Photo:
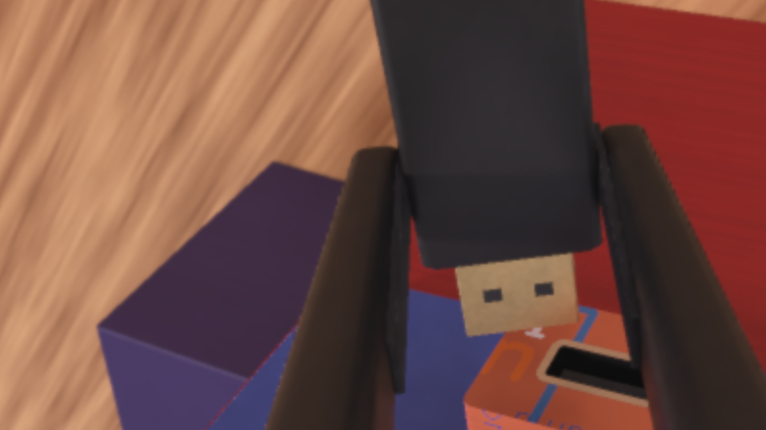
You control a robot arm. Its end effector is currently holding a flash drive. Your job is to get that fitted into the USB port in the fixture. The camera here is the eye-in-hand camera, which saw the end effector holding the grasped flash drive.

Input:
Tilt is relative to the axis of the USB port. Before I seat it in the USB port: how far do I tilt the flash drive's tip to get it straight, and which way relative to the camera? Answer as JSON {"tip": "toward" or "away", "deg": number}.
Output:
{"tip": "toward", "deg": 4}
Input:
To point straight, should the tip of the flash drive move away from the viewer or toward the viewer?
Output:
toward
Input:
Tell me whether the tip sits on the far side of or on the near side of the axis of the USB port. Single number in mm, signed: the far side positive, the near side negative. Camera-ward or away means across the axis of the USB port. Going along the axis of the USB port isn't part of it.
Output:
2
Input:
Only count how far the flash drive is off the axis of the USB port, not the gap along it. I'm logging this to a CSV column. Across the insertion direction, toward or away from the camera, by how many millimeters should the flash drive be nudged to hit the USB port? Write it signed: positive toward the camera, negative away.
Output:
2
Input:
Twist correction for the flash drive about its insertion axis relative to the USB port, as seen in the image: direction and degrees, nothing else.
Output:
clockwise 27°
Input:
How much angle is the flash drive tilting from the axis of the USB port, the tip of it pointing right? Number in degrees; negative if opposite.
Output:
2
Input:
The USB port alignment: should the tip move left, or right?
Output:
Right
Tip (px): [522, 315]
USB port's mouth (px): [605, 372]
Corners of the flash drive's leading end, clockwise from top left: [465, 307], [575, 294], [580, 324], [466, 338]
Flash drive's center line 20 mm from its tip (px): [502, 170]
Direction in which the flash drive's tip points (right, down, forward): [0.05, 0.81, 0.58]
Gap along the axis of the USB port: 7 mm
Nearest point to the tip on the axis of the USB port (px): [603, 323]
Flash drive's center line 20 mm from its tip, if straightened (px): [508, 161]
